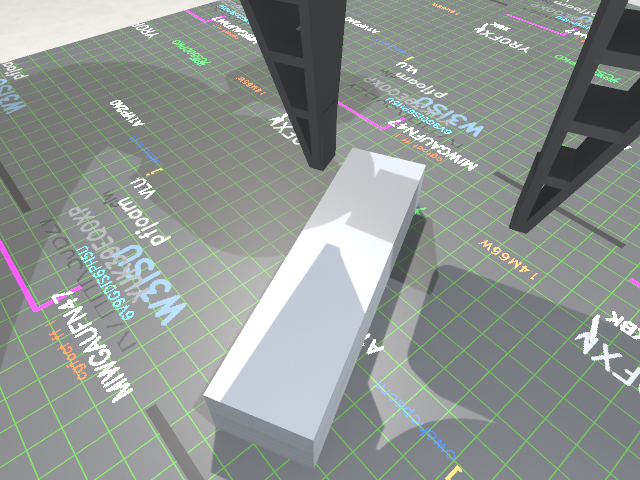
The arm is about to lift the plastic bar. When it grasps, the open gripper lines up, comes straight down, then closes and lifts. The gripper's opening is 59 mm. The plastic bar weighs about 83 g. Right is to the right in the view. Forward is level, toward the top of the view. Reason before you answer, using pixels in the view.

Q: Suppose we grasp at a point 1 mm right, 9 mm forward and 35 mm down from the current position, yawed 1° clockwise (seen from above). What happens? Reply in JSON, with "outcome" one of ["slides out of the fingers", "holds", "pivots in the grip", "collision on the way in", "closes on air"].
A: Open fingertips: [330, 220] and [478, 272]
Their height above the table: 16 mm
Way in: a finger hits the plastic bar at [324, 216].
Answer: {"outcome": "collision on the way in"}
